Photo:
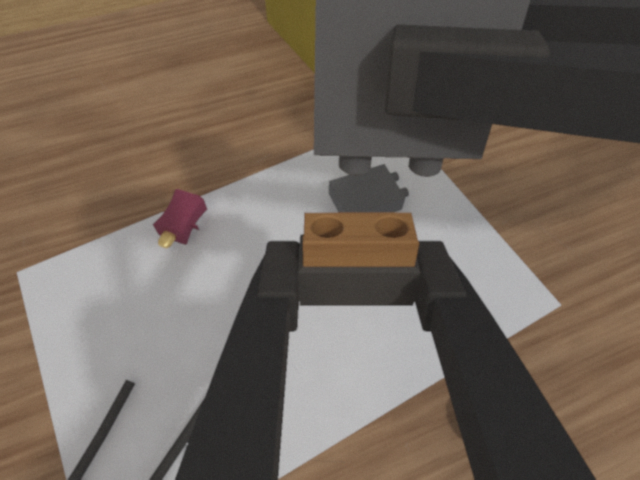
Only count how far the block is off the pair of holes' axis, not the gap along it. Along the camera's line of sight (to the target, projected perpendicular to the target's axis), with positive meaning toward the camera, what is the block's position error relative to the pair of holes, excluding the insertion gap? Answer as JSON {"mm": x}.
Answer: {"mm": -4}

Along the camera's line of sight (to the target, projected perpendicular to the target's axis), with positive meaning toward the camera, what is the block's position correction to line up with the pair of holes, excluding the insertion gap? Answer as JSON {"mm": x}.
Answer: {"mm": 4}

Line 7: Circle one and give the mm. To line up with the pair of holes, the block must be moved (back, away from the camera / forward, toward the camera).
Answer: Forward, toward the camera, 4 mm

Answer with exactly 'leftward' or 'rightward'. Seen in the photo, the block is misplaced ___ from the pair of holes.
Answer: rightward

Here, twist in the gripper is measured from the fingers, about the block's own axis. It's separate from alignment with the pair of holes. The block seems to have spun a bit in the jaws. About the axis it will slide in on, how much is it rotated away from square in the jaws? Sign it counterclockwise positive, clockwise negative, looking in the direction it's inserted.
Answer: 10°

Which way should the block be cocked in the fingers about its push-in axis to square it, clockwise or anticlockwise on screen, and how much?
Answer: clockwise, 10°
